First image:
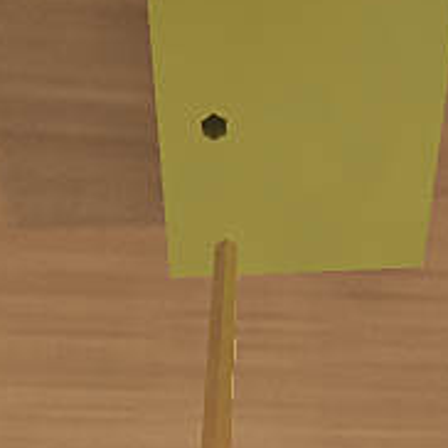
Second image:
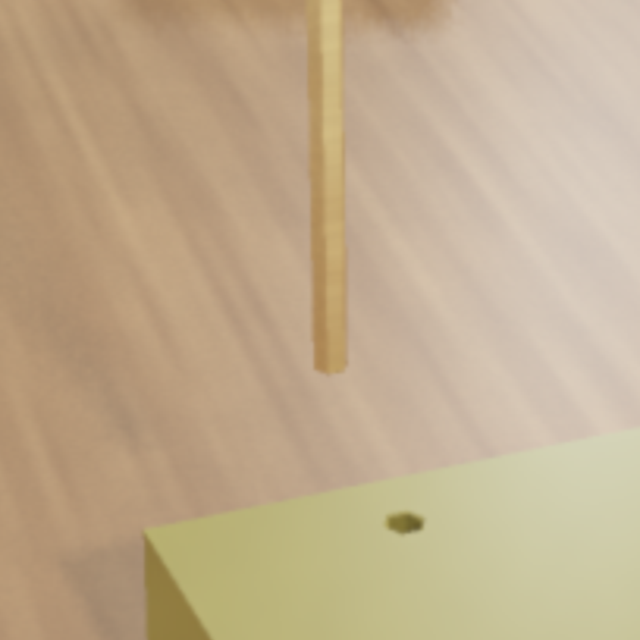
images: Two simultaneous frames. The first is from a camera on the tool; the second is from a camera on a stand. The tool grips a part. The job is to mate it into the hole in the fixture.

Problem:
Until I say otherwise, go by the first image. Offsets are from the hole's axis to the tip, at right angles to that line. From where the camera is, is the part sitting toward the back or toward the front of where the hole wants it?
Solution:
back
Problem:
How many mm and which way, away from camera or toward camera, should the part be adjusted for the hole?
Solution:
7 mm toward the camera.
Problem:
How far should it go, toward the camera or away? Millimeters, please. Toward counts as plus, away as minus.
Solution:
+7 mm
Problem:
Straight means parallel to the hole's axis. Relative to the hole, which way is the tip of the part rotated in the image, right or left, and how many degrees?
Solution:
Right, 5 degrees
